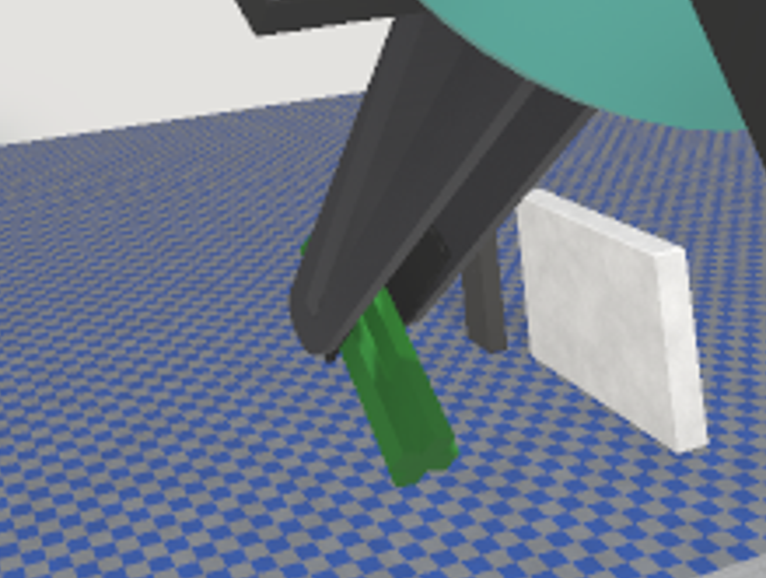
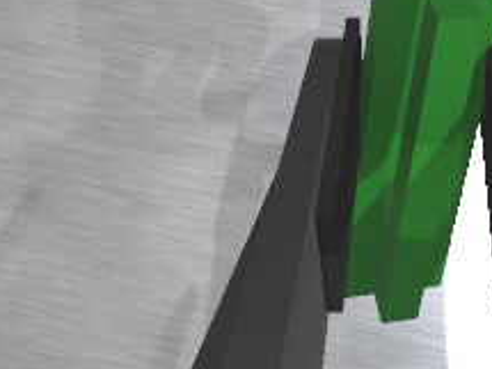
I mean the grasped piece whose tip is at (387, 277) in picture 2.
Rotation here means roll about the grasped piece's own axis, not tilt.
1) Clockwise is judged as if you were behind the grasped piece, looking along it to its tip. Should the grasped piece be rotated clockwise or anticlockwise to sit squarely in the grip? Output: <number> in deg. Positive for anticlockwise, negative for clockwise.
-16
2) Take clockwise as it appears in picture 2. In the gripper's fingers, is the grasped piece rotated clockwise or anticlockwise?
Anticlockwise
